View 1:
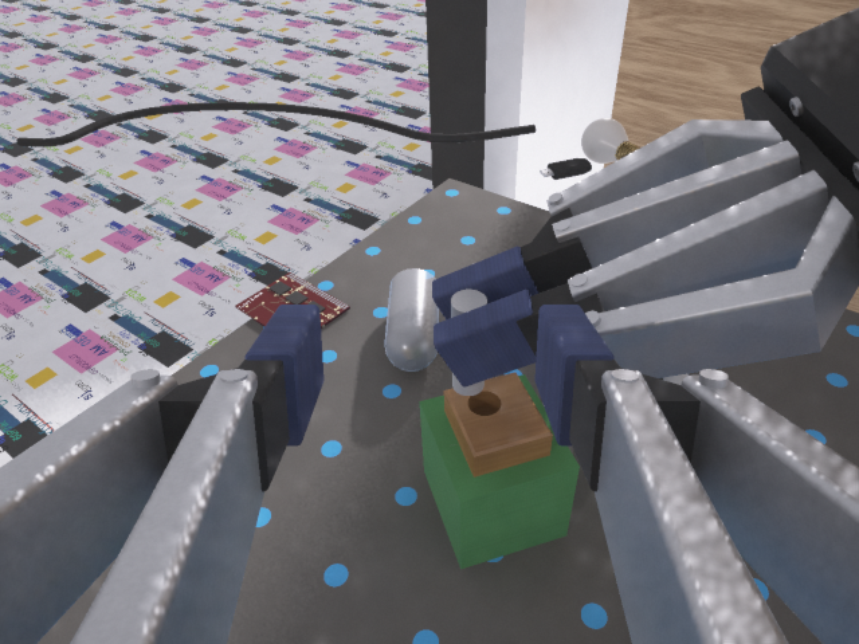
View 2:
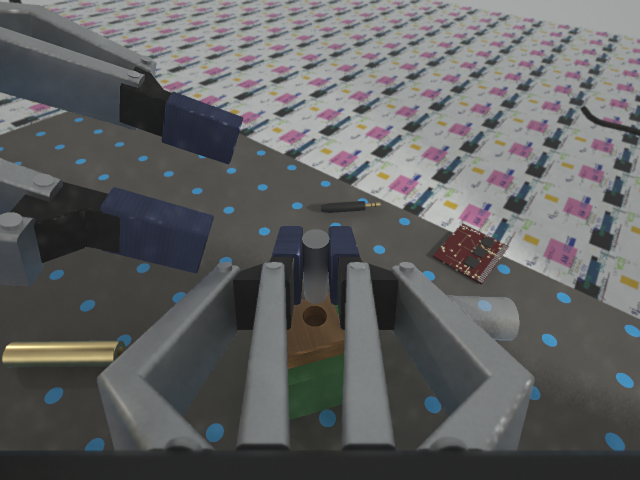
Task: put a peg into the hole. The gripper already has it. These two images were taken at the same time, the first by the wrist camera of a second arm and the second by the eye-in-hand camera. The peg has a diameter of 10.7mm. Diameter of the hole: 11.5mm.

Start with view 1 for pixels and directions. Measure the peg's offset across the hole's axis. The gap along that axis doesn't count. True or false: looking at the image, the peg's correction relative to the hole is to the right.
True

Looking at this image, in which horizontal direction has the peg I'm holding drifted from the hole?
To the left.

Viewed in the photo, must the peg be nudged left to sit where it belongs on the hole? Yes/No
No
